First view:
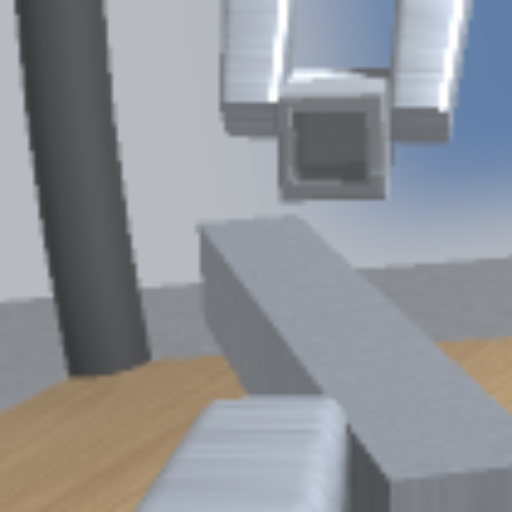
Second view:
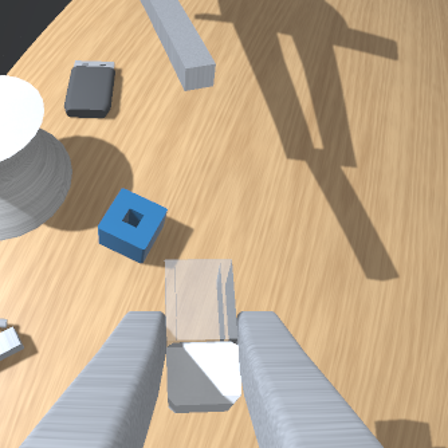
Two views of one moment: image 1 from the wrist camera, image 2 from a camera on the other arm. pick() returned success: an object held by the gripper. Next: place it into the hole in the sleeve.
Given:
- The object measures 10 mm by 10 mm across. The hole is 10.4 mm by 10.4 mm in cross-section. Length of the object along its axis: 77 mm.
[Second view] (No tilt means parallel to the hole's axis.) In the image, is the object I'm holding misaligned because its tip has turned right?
Yes
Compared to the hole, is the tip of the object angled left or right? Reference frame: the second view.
Right.
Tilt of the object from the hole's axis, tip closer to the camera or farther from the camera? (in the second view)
Farther
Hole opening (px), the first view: (330, 148)
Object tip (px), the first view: (250, 267)
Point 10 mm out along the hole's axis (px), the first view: (326, 160)
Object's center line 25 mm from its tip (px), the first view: (298, 328)
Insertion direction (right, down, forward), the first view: [0.00, -0.32, 0.95]
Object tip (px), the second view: (199, 77)
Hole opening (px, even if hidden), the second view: (196, 272)
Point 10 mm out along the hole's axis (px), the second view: (195, 236)
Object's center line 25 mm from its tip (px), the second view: (177, 35)
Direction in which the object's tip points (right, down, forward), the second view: [0.31, 0.91, -0.29]
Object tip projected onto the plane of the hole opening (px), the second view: (212, 272)
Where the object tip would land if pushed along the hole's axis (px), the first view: (304, 151)
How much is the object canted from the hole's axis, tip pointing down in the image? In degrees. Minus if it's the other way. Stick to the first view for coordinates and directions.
0.7
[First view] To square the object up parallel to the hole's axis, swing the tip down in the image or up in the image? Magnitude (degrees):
0.7° up
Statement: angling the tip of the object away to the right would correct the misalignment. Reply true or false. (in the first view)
true
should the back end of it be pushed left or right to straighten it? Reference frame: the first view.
left
